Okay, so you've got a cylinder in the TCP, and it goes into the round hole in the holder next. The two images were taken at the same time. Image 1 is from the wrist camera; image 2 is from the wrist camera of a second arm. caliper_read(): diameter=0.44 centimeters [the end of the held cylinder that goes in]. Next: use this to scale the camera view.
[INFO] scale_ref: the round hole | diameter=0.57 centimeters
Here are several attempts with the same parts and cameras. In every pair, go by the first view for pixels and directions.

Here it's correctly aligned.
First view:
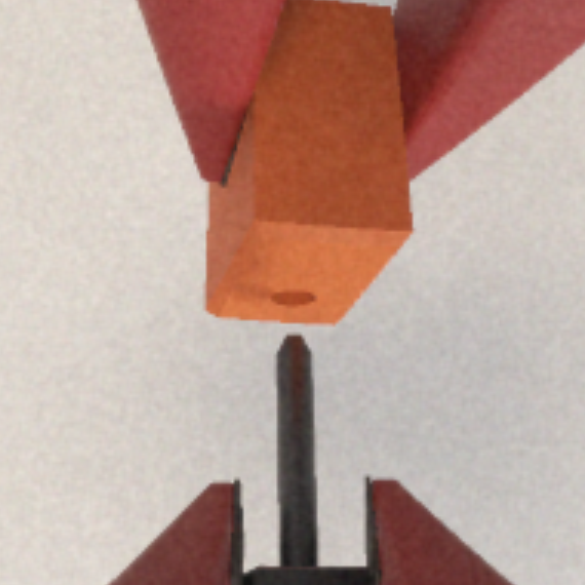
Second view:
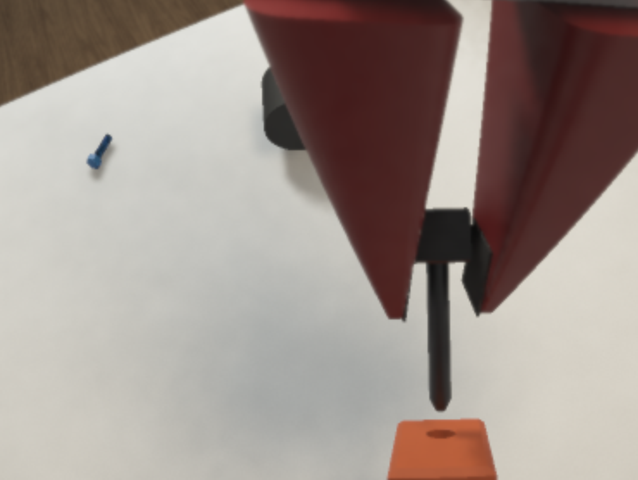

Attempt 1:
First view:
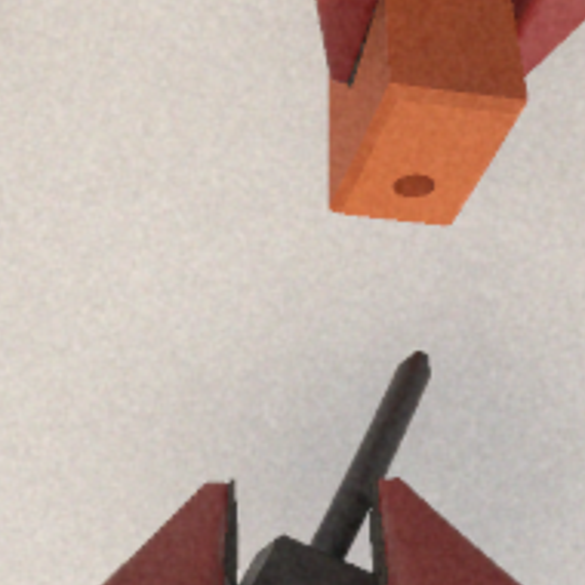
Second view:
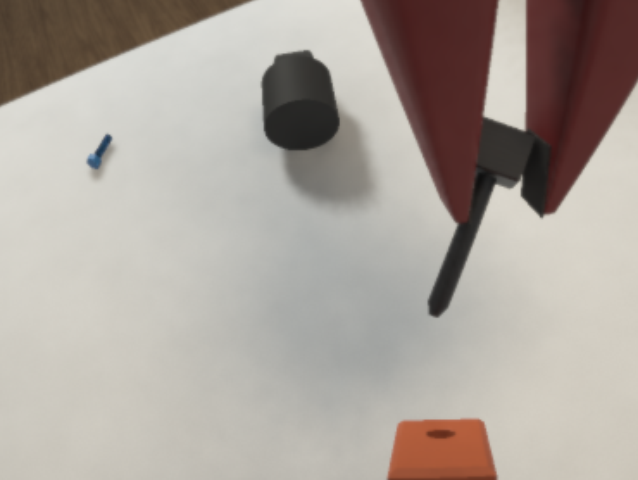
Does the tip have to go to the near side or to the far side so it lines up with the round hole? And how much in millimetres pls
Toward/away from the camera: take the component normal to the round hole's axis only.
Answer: near side, 4 mm
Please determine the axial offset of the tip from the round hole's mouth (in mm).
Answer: 24 mm

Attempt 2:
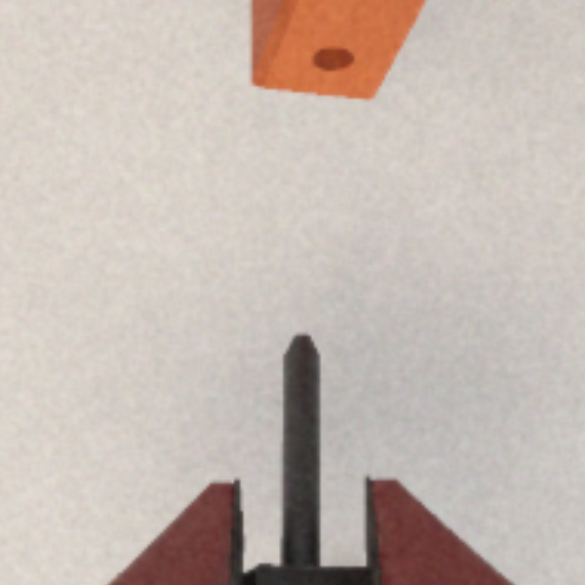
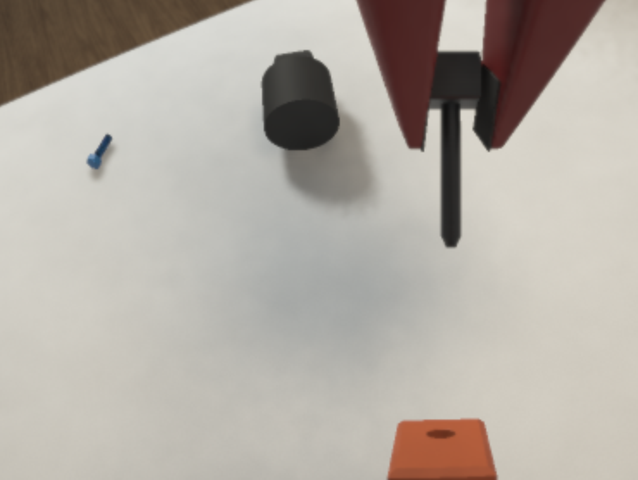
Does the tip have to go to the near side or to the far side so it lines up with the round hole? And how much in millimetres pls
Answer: near side, 8 mm
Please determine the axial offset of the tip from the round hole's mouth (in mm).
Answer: 38 mm

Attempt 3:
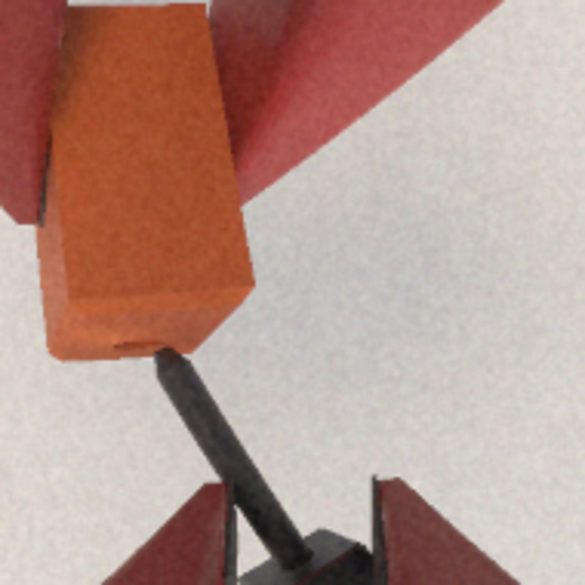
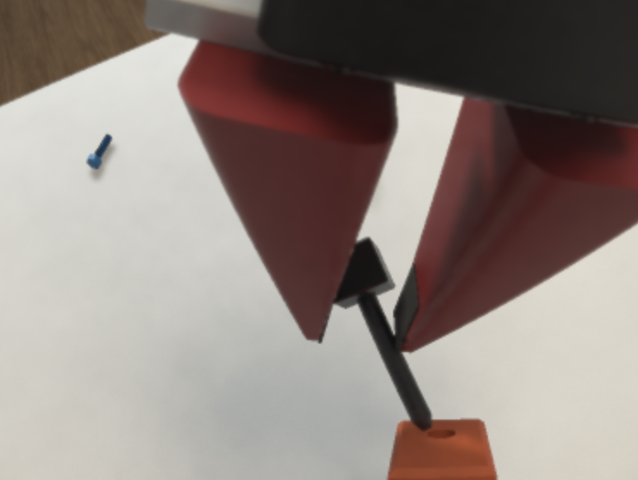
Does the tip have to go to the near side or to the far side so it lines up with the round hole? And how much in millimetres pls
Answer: near side, 1 mm
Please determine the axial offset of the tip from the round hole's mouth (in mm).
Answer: 1 mm

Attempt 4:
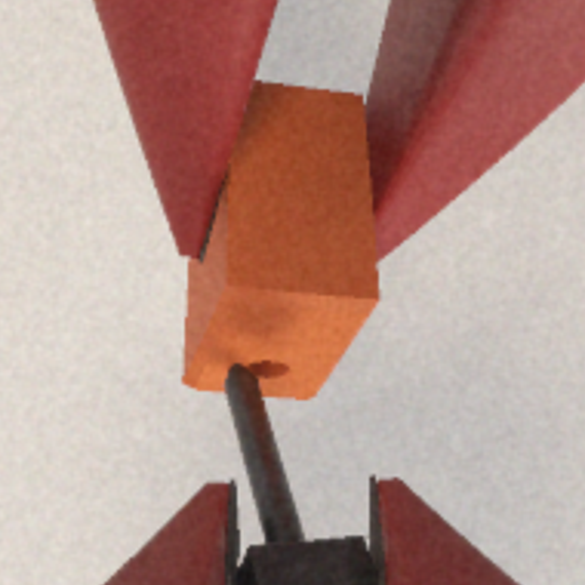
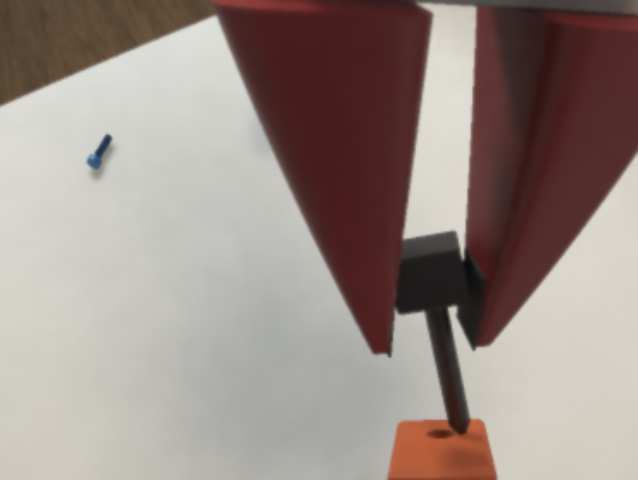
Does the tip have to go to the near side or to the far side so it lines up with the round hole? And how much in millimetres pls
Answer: far side, 2 mm
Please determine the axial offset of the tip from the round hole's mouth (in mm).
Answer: 0 mm
